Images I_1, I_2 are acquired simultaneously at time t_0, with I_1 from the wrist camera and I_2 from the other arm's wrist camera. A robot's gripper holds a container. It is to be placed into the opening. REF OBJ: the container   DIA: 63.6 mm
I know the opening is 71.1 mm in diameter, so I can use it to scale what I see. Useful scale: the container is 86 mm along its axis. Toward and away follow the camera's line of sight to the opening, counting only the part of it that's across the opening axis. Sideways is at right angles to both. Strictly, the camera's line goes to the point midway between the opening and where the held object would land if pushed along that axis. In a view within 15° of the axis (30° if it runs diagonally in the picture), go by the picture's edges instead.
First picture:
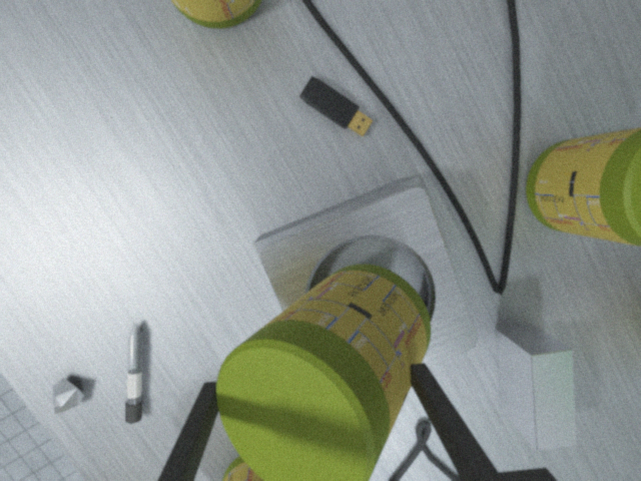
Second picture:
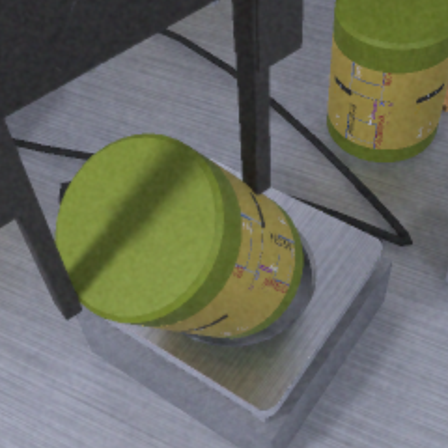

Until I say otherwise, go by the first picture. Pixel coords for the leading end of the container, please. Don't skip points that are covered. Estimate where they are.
(371, 319)
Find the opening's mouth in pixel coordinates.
(370, 300)
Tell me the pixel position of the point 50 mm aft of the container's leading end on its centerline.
(330, 370)
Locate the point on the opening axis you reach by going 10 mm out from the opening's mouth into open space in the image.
(373, 306)
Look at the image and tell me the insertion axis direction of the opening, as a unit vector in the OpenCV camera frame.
[-0.05, -0.14, 0.99]
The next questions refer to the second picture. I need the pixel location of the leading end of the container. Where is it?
(232, 263)
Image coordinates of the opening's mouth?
(231, 271)
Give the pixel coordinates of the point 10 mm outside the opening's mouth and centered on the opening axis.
(230, 259)
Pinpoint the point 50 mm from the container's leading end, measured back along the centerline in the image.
(181, 244)
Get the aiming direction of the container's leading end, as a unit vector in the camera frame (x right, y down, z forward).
[0.43, 0.17, 0.88]
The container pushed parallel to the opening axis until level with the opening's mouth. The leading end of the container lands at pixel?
(234, 282)
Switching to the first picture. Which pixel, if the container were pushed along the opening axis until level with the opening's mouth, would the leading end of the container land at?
(366, 310)
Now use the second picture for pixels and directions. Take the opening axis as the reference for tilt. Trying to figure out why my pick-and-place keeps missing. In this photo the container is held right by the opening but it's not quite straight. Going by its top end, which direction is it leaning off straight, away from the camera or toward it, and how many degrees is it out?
Toward the camera, 22°
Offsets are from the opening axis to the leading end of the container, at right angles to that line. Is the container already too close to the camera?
Yes
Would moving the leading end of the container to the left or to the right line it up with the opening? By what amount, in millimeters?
Left, 0.8 mm
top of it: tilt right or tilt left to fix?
right
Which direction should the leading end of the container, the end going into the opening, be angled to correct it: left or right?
left
